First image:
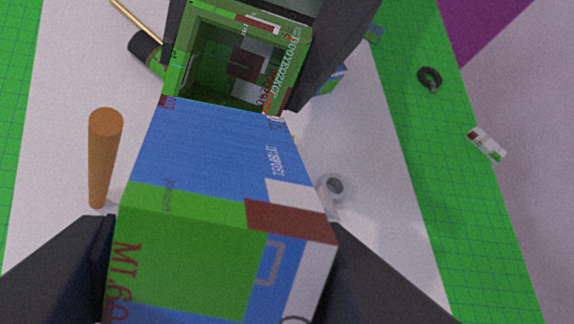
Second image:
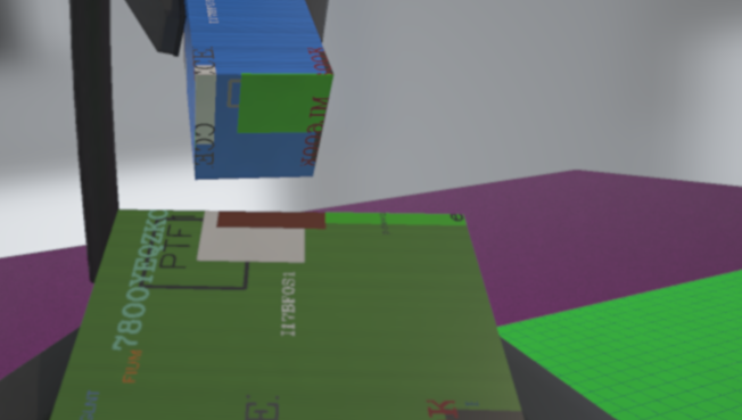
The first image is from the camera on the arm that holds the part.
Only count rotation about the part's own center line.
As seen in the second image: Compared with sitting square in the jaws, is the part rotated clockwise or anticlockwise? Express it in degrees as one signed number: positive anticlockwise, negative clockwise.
11
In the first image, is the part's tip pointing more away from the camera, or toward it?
Away
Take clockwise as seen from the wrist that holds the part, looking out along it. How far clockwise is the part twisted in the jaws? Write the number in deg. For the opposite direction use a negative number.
11
